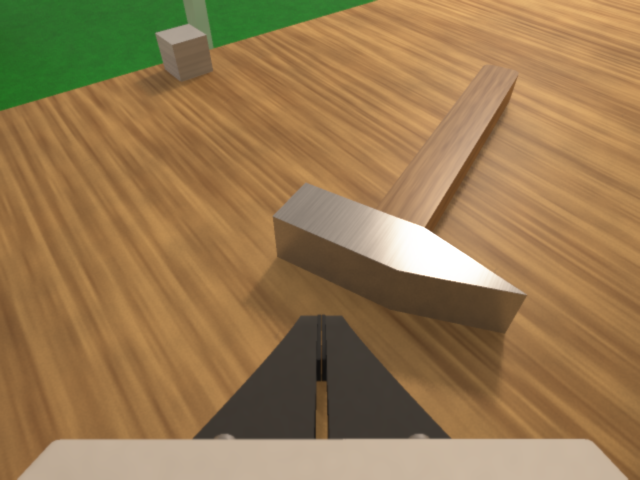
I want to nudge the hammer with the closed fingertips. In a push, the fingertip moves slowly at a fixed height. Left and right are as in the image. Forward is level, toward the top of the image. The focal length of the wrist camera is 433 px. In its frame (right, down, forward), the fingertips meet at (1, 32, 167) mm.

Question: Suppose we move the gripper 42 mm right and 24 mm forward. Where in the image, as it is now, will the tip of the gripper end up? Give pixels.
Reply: (421, 275)

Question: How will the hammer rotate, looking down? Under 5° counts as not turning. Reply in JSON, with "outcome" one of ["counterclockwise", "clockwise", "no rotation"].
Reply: {"outcome": "counterclockwise"}
